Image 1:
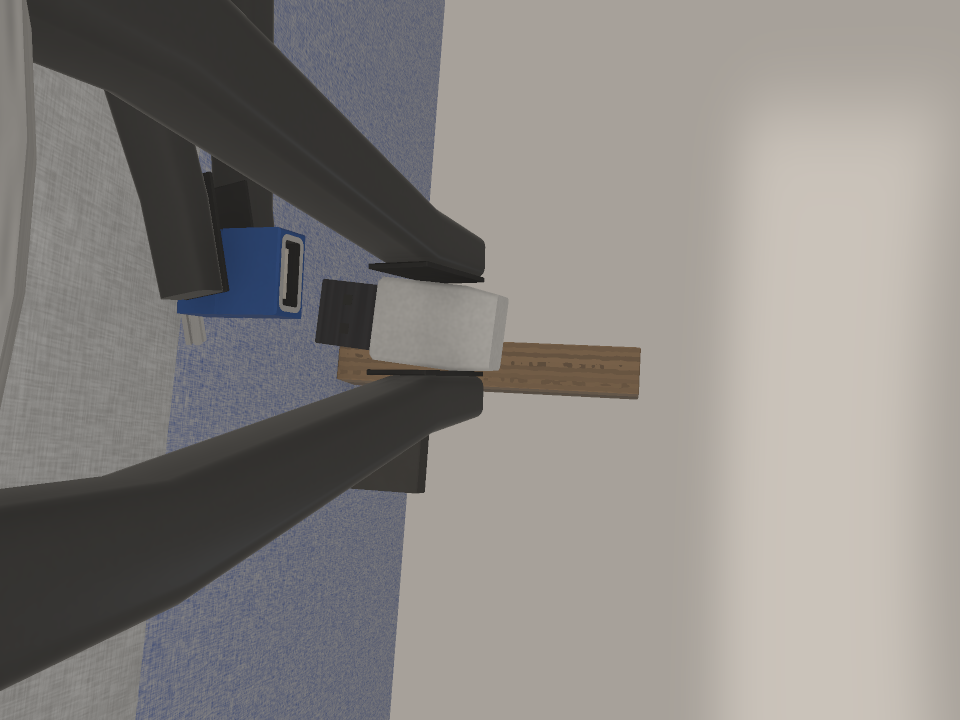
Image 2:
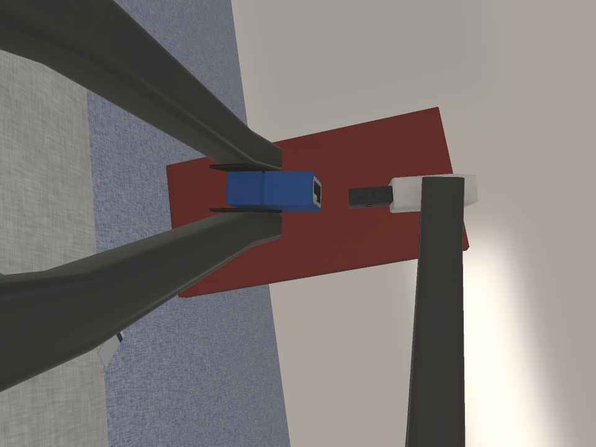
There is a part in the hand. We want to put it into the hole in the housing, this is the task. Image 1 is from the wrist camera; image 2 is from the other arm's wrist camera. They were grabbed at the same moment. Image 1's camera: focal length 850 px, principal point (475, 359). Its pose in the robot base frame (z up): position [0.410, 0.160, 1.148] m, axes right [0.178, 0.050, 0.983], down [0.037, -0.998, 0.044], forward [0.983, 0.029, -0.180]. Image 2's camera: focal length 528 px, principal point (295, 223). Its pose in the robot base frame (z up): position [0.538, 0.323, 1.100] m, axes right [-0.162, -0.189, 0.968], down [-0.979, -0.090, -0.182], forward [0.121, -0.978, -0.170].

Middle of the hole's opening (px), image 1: (291, 274)
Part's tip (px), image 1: (323, 311)
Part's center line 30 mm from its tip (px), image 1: (475, 330)
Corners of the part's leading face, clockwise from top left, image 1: (322, 278), (333, 280), (325, 343), (314, 342)
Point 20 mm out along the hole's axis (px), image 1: (383, 273)
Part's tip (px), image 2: (348, 199)
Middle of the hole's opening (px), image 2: (317, 192)
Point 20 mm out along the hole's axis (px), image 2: (390, 192)
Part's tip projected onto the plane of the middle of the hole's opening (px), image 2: (320, 198)
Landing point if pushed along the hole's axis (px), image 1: (287, 310)

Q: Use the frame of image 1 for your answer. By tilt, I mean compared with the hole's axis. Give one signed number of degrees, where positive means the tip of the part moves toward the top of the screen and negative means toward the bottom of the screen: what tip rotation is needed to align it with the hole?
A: -6

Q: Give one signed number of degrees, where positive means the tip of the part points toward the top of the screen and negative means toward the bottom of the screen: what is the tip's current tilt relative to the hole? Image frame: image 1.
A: 6

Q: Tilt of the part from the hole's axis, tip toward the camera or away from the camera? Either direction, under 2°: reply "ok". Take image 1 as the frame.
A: Toward

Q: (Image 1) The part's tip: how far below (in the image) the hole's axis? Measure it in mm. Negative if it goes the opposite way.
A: 7.0

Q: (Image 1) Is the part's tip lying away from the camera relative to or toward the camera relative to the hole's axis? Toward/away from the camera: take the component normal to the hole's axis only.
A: Toward

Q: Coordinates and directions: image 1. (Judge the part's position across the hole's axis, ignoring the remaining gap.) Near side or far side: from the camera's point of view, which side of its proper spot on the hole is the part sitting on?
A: Near side

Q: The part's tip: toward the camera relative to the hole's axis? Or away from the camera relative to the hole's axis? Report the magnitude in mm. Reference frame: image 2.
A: Away, 7.0 mm

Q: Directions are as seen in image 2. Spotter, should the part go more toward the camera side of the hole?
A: Yes
